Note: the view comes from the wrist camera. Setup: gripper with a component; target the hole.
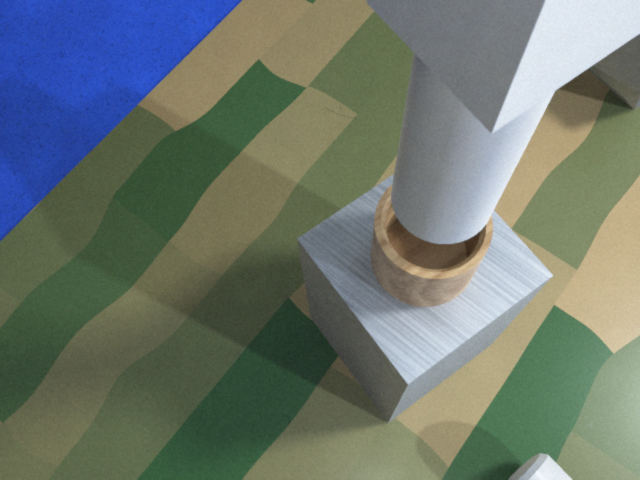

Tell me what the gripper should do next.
It's lined up and straight, so push it straight in.
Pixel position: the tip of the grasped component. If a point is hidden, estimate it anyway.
(440, 200)
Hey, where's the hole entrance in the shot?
(433, 222)
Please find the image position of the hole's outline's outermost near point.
(420, 265)
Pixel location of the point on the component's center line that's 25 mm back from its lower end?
(457, 148)
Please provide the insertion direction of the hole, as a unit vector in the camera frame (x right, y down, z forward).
[0.04, 0.38, 0.92]
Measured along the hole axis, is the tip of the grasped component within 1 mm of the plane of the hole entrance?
No
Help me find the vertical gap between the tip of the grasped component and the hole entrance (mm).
13
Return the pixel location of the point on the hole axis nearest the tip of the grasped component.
(440, 200)
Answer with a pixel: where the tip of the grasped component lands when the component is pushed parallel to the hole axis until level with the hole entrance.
(433, 222)
